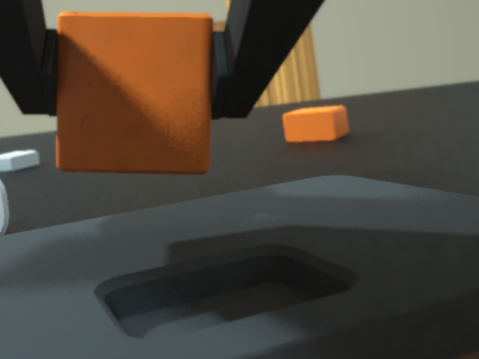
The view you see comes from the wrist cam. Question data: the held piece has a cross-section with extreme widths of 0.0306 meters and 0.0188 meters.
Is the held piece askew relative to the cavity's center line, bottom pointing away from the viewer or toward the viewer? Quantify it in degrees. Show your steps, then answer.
Bottom at [132, 164]
30 mm back along its center line: [135, 21]
If it were straight, that would be at [115, 24]
The difference has a component of 1.5 px toward the viewer
At about 0.69 px/mm, that's 1.5 / 0.69 = 2.2 mm
Its rear end leans asin(2.2 / 30) = 4° that way, so its bottom points away from the viewer
Answer: 4° away
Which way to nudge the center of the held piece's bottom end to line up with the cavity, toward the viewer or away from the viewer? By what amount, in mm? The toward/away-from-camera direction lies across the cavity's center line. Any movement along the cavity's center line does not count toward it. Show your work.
Bottom at [132, 164], cavity at [220, 282]
Gap along the axis ≈ 15.6 mm
Pushed straight in, it lands at [141, 237]
Its miss has a component of 51.0 px away from the viewer
Scale that way ≈ 1.76 px/mm
Offset = 51.0 / 1.76 = 29.0 mm
Answer: 29.0 mm toward
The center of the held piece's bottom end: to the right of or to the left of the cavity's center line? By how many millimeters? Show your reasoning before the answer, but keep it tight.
Bottom at [132, 164], cavity at [220, 282]
Gap along the axis ≈ 15.6 mm
Pushed straight in, it lands at [141, 237]
Its miss has a component of 70.7 px to the left
Scale that way ≈ 5.52 px/mm
Offset = 70.7 / 5.52 = 12.8 mm
Answer: 12.8 mm left
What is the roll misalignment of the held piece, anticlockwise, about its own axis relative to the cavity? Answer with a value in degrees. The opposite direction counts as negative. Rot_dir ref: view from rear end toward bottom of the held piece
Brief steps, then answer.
Across its bottom, its midline runs from [64, 162] to [201, 165]
Matched to the cavity, that would run from [65, 167] to [195, 161]
So it's rolled about 18° clockwise
Answer: -18
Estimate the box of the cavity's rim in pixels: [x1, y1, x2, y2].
[96, 243, 364, 340]
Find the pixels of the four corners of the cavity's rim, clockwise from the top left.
[96, 283], [276, 243], [364, 281], [137, 340]
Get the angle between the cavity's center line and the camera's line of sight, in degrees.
70
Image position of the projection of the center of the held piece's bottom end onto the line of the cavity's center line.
[207, 180]
